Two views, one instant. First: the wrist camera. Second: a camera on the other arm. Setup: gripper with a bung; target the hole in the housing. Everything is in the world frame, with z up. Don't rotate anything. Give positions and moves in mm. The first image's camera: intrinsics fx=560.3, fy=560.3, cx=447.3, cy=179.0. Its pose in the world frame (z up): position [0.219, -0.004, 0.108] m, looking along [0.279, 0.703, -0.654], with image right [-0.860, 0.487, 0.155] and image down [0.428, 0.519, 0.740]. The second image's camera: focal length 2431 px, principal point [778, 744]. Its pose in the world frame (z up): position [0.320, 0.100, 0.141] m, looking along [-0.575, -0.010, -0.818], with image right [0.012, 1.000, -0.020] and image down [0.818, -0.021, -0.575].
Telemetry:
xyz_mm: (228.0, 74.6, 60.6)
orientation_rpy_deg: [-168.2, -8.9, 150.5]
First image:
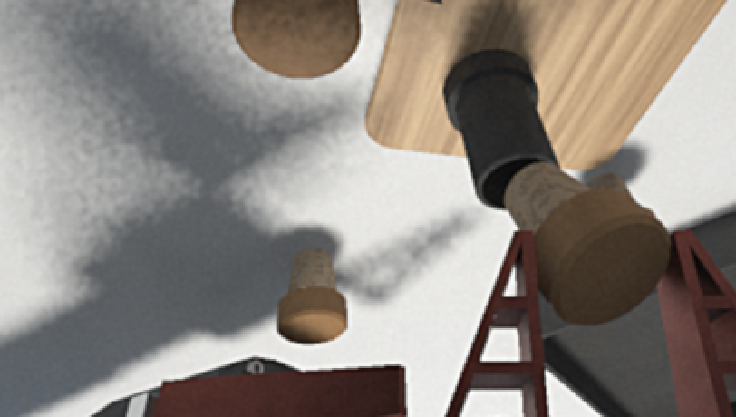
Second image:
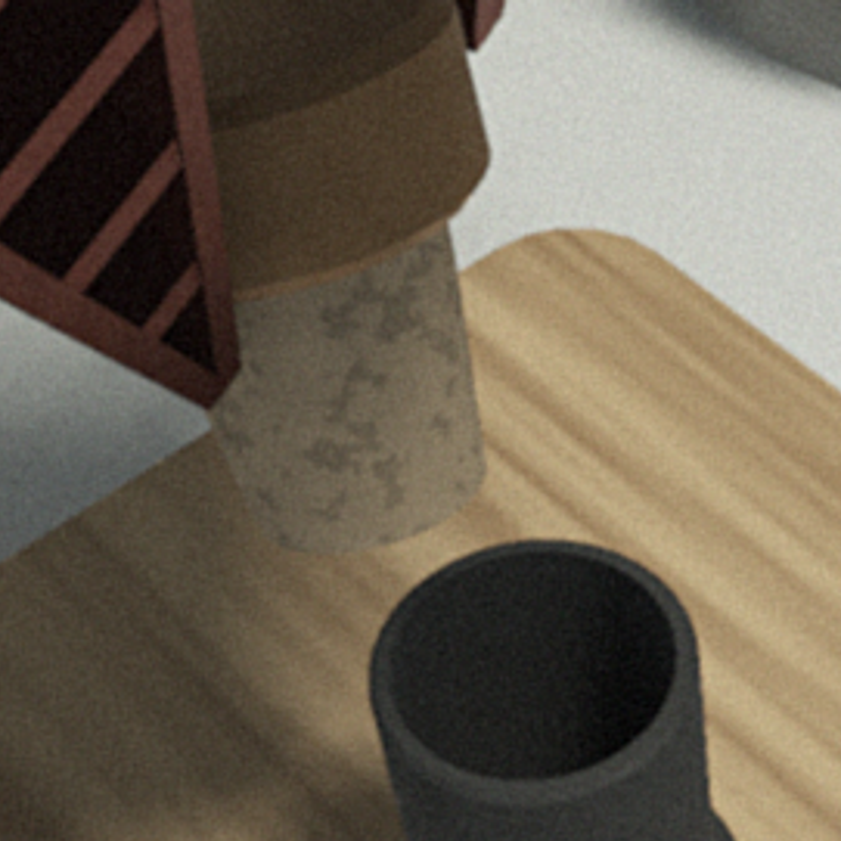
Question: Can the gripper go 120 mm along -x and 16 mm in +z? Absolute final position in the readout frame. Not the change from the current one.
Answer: (108.0, 74.6, 76.6)
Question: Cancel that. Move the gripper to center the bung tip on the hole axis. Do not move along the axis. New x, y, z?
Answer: (232.2, 82.3, 60.6)
